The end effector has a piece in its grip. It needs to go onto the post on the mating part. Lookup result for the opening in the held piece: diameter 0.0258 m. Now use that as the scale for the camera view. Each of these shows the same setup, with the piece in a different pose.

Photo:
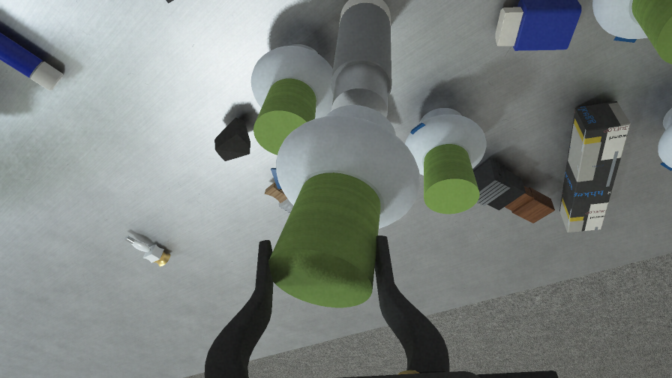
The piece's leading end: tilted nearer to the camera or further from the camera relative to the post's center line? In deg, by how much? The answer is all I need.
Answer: 0 degrees
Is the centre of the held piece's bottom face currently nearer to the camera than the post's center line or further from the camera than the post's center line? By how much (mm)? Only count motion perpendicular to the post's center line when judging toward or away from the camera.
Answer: 2.7 mm nearer
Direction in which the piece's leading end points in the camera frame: [0.21, -0.73, 0.65]

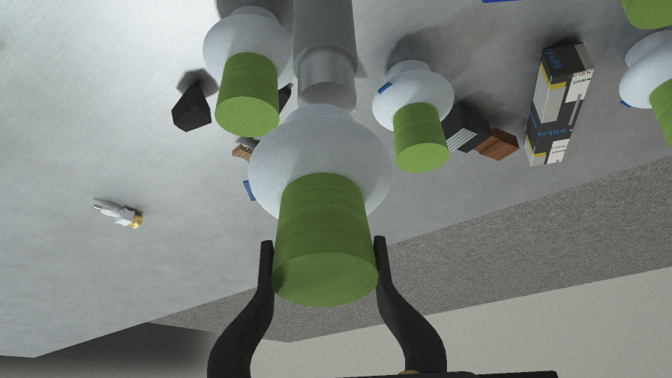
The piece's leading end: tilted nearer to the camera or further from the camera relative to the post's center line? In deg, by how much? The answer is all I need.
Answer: 12 degrees further
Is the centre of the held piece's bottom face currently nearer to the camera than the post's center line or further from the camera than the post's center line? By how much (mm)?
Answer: 2.2 mm further
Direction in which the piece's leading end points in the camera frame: [-0.05, -0.75, 0.66]

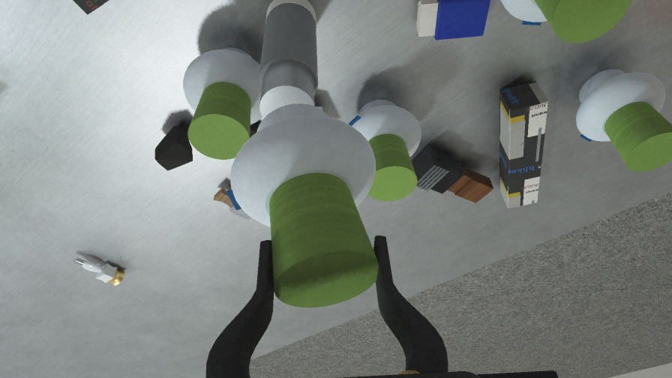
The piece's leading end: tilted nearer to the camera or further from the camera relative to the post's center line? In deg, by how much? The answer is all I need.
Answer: 0 degrees
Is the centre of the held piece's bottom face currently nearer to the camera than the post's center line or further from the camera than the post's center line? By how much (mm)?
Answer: 6.2 mm nearer
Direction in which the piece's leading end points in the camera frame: [-0.21, -0.74, 0.64]

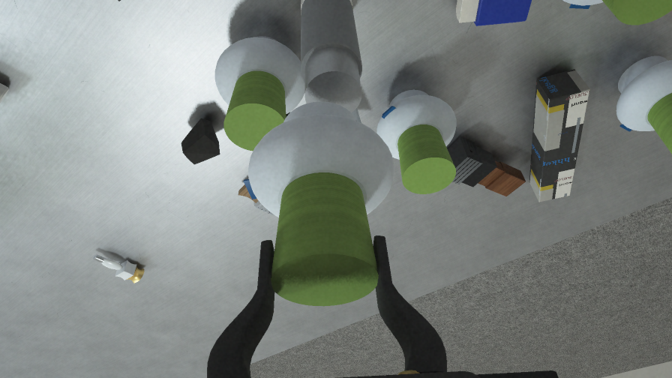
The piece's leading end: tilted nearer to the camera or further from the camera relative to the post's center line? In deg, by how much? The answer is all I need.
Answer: 1 degree nearer
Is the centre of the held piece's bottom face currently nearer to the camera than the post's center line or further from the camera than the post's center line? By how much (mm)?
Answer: 2.6 mm further
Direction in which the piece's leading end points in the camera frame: [-0.04, -0.76, 0.65]

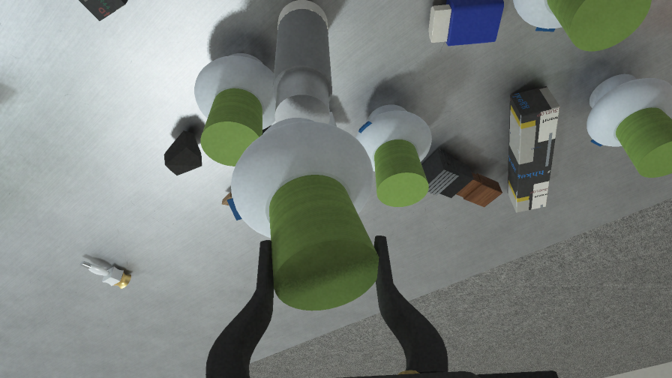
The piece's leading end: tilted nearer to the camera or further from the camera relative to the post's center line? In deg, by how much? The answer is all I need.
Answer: 8 degrees further
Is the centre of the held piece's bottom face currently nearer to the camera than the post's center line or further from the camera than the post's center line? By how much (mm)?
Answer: 0.4 mm further
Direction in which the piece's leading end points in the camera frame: [-0.22, -0.63, 0.74]

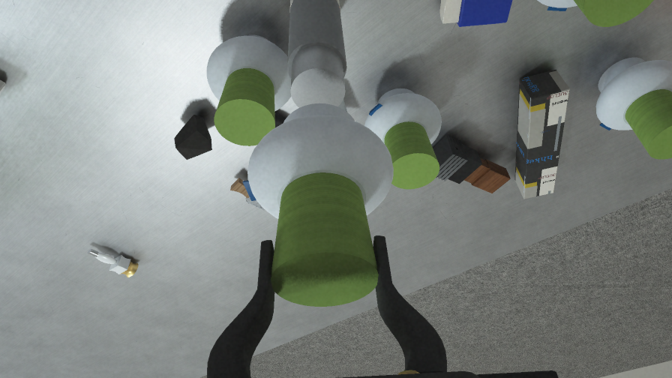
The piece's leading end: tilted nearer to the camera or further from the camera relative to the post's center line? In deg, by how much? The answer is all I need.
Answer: 0 degrees
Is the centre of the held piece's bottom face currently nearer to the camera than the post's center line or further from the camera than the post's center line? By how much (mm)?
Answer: 0.0 mm
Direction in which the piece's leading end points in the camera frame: [-0.05, -0.75, 0.66]

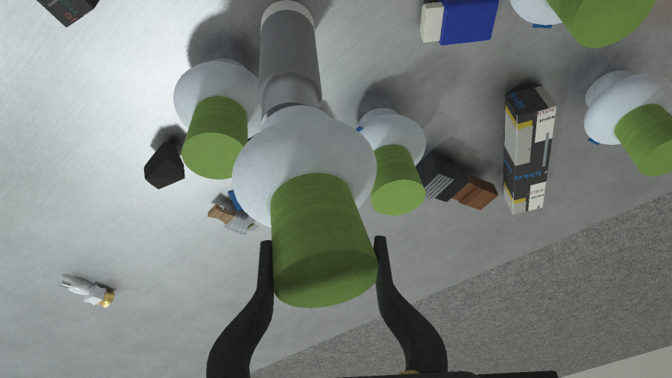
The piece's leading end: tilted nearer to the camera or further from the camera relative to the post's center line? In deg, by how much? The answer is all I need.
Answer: 1 degree further
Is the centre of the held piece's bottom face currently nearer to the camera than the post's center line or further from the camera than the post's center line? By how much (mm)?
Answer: 0.3 mm nearer
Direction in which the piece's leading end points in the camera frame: [-0.20, -0.73, 0.66]

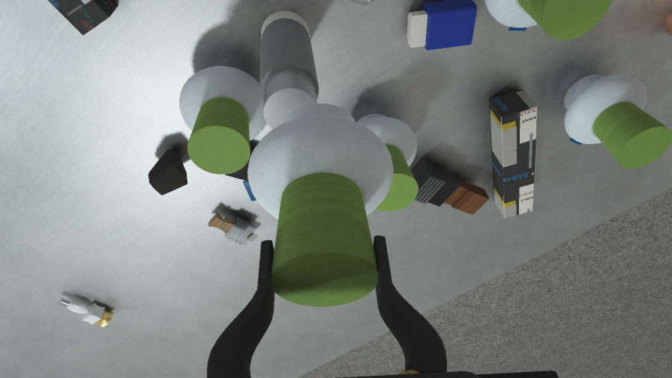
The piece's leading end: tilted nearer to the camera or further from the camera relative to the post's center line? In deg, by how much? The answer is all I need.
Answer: 6 degrees nearer
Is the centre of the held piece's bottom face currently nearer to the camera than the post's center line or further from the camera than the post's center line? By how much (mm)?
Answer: 3.4 mm nearer
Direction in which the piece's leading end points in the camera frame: [-0.05, -0.75, 0.66]
